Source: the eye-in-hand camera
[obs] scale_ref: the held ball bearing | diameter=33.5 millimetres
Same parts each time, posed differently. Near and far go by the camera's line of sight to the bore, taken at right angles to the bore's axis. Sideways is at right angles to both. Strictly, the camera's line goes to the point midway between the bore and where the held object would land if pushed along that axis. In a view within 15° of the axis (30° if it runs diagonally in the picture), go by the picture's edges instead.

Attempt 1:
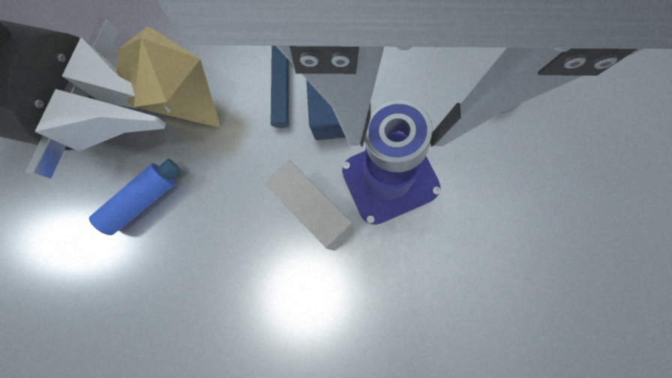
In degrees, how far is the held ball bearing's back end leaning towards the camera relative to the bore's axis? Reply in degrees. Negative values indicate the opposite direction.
0
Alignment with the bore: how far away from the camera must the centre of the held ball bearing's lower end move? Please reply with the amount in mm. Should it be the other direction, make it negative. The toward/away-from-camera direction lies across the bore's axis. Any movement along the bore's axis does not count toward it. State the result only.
0.1
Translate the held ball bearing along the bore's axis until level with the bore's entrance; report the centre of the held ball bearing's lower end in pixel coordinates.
(392, 159)

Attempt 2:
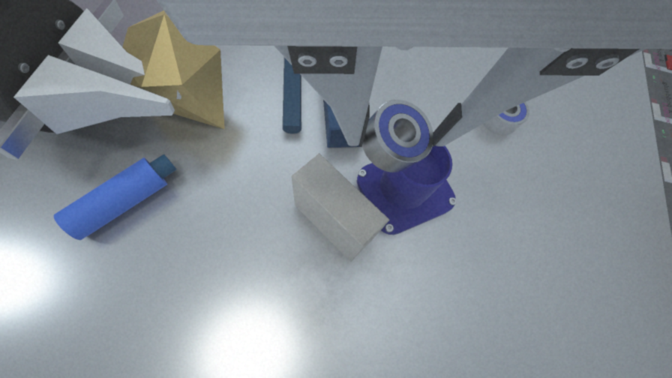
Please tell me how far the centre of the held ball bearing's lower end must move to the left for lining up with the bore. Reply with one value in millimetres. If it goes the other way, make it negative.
-21.8
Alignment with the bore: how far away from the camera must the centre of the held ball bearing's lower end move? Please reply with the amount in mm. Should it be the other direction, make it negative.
17.8
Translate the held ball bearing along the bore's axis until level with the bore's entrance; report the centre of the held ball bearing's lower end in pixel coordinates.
(379, 163)

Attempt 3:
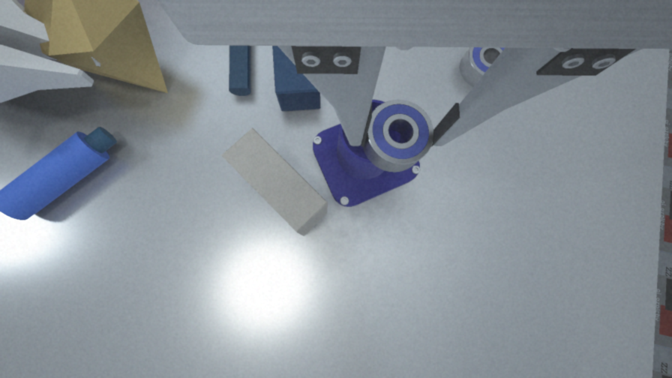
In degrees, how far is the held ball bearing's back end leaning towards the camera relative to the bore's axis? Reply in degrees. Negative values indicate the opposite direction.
-1
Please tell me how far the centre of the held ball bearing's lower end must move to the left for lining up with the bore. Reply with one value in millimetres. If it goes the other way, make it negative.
12.5
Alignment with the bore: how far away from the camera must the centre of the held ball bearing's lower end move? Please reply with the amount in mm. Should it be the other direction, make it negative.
2.2
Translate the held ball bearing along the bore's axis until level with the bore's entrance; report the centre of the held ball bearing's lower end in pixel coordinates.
(391, 144)

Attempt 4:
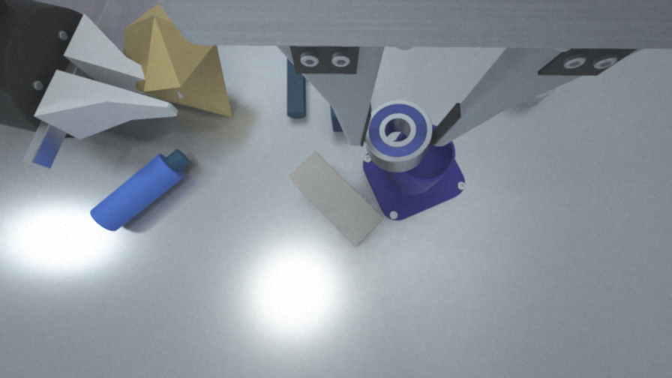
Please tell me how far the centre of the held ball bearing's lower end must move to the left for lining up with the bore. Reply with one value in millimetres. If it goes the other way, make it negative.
-15.9
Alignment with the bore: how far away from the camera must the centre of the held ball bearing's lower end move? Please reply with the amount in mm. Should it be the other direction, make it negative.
10.8
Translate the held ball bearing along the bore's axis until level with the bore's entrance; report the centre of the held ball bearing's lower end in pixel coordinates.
(392, 154)

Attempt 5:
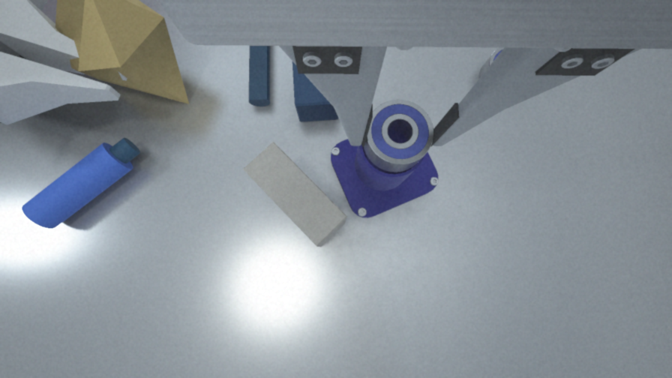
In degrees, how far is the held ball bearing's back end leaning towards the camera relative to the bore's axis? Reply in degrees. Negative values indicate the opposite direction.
0
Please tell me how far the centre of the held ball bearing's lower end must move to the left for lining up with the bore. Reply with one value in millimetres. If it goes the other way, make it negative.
0.0
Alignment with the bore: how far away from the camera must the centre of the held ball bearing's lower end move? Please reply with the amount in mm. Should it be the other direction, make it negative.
0.0
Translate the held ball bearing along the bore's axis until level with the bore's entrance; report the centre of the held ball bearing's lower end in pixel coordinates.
(392, 144)

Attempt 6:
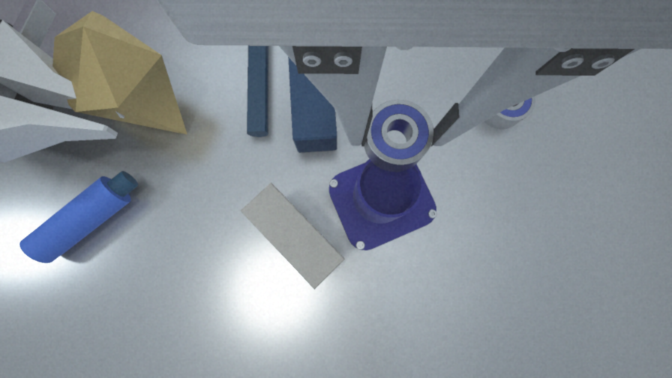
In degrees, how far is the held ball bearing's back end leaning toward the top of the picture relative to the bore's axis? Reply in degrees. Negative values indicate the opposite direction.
0
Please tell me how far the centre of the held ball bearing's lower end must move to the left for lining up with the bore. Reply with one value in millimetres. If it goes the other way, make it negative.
1.4
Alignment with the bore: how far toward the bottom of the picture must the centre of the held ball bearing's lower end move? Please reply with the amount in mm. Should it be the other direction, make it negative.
21.8
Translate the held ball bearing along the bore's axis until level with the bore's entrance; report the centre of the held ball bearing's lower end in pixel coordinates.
(391, 146)

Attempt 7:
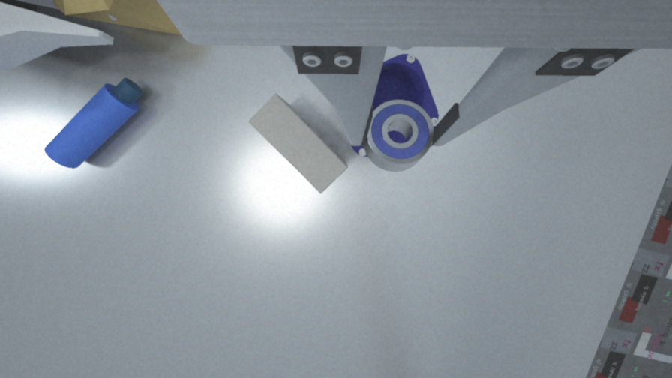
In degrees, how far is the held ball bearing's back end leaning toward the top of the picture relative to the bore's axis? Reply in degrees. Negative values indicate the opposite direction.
18
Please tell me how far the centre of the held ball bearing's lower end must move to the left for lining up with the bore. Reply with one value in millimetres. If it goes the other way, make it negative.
-0.9
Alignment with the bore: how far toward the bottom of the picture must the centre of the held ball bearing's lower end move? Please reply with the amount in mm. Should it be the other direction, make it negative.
-26.1
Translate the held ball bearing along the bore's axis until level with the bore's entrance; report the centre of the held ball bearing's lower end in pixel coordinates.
(391, 141)

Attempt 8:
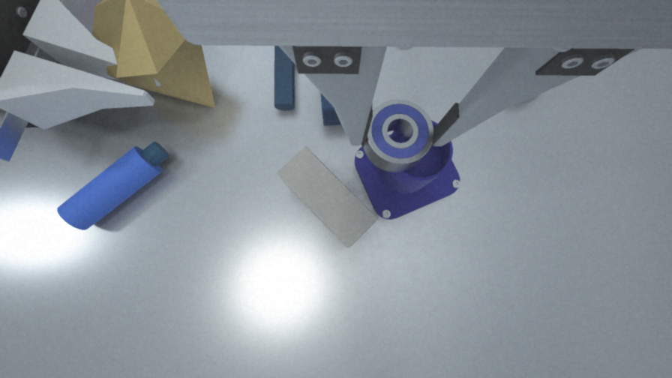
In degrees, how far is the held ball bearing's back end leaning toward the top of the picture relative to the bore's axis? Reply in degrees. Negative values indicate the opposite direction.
1
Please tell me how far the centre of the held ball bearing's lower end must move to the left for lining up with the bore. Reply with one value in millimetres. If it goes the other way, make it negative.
-17.1
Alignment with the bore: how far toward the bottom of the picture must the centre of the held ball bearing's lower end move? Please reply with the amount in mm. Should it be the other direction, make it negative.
0.5
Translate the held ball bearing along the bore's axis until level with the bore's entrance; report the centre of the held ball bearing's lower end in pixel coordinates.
(390, 147)
